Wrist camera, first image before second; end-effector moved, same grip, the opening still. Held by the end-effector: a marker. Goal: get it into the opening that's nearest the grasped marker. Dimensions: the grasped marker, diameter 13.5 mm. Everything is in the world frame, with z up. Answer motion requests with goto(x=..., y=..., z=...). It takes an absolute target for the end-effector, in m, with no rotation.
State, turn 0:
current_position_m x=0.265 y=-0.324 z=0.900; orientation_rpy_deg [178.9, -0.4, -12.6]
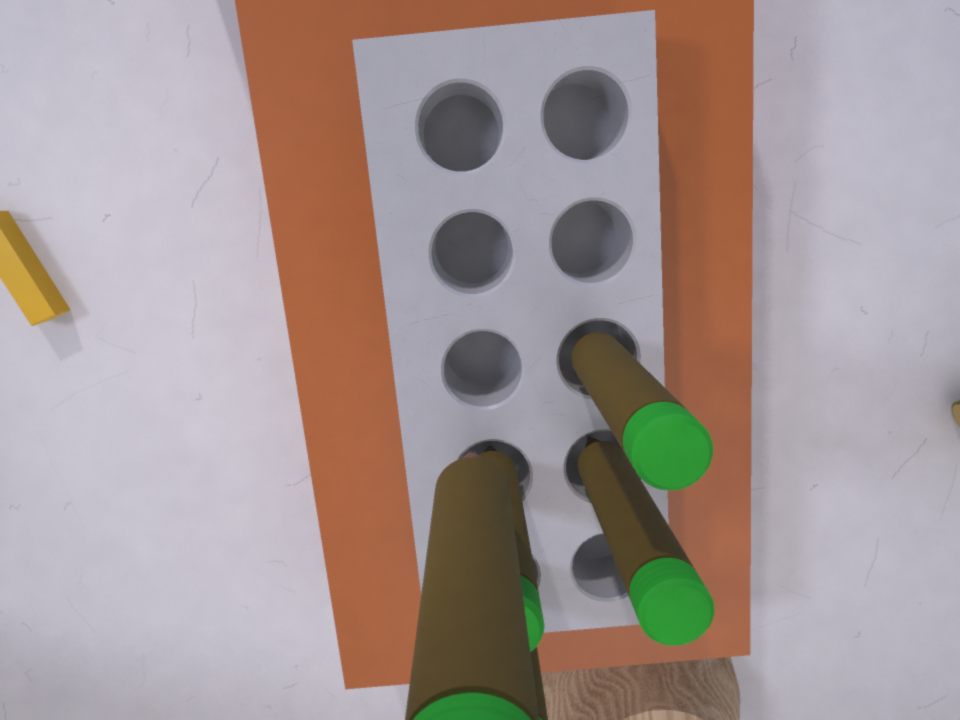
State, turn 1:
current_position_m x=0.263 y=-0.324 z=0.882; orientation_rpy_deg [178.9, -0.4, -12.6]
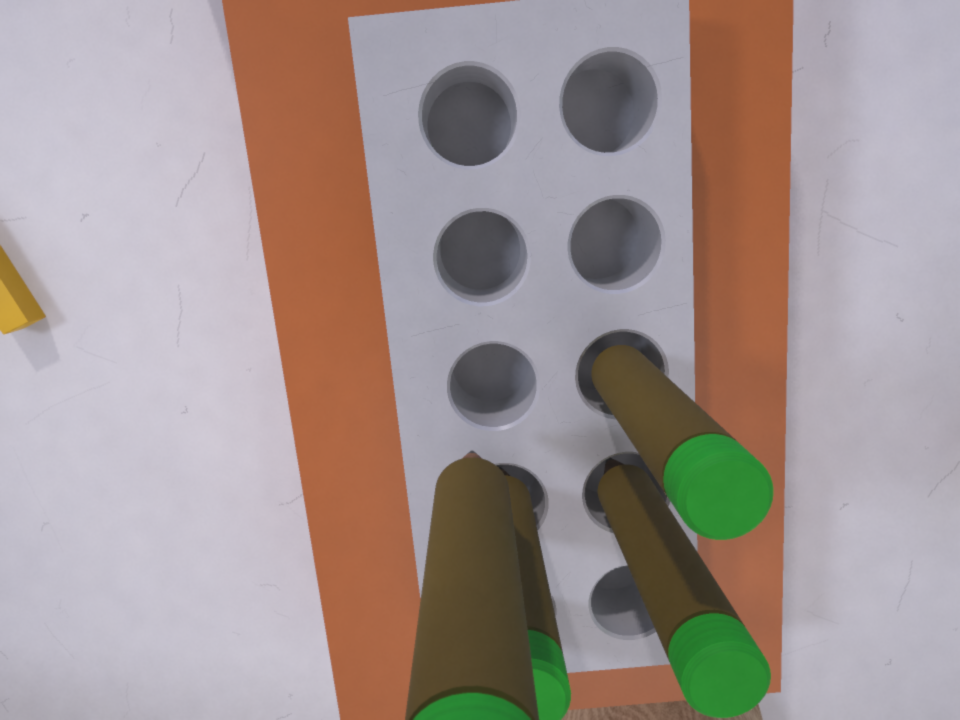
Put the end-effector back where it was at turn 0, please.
goto(x=0.265, y=-0.324, z=0.900)
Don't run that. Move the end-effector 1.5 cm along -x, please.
goto(x=0.248, y=-0.324, z=0.882)
